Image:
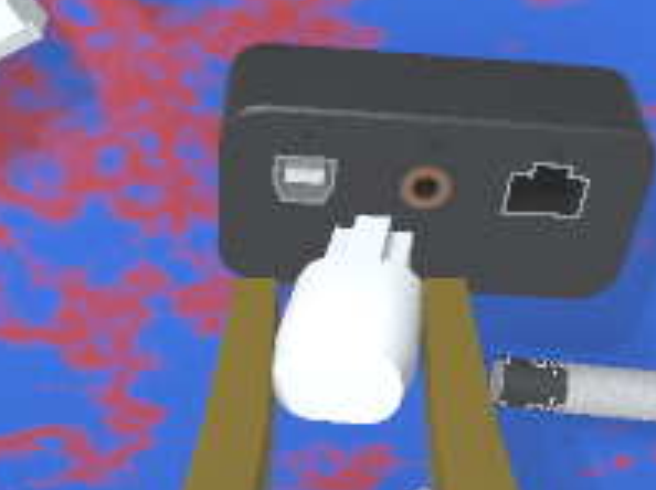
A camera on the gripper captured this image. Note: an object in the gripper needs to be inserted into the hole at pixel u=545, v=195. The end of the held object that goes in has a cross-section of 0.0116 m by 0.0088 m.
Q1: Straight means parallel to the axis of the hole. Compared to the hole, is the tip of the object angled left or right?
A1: Right.
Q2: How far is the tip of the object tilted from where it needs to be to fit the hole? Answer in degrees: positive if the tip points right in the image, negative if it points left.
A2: +6°
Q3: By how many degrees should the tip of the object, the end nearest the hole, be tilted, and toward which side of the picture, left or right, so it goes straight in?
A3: 6° to the left
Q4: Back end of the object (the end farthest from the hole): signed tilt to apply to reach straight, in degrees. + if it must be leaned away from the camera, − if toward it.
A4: 15°
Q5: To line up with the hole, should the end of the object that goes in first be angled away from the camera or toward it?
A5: toward
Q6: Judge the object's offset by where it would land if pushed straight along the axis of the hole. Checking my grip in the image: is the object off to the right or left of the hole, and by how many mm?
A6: Left, 27.8 mm
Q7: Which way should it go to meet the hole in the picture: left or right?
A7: Right
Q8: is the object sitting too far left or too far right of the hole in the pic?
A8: too far left
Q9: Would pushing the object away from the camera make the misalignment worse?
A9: No
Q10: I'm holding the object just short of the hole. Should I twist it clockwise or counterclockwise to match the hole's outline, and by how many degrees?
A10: Clockwise, 5 degrees.
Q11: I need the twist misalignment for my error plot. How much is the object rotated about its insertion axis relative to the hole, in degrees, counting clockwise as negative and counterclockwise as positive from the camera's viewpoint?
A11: 5°
